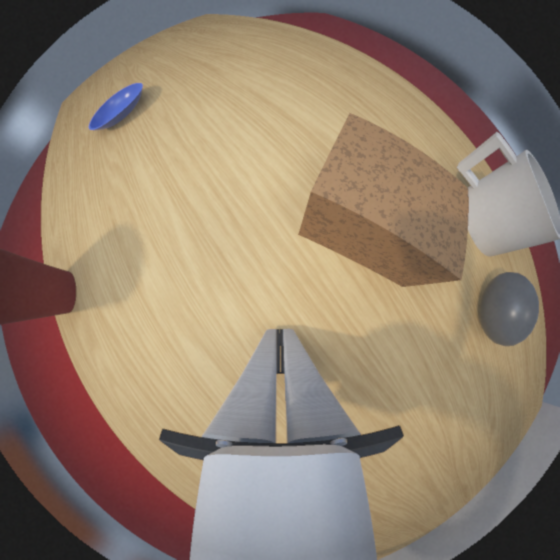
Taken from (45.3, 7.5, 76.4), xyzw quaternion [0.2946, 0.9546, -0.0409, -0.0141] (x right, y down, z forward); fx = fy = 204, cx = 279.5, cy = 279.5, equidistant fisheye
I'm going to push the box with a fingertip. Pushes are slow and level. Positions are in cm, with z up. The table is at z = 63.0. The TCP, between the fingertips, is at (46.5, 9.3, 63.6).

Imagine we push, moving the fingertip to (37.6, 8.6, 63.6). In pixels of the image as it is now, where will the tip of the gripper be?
(378, 247)

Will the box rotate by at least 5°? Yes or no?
Yes
